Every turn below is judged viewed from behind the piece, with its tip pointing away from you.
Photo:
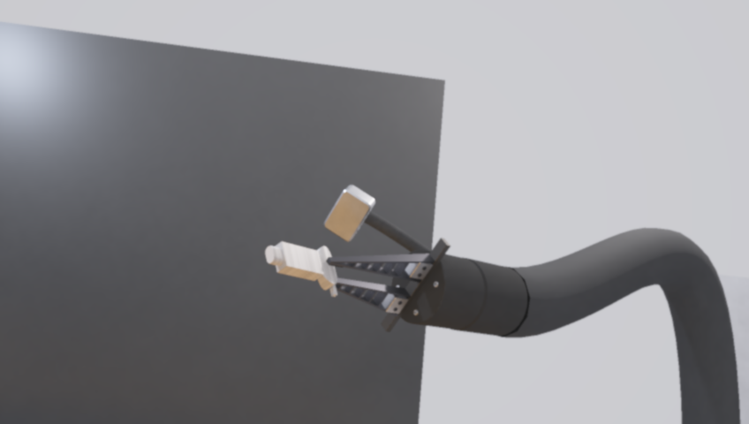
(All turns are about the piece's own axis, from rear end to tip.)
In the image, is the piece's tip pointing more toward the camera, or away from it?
toward
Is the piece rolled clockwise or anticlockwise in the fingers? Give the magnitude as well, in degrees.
anticlockwise, 22.1°
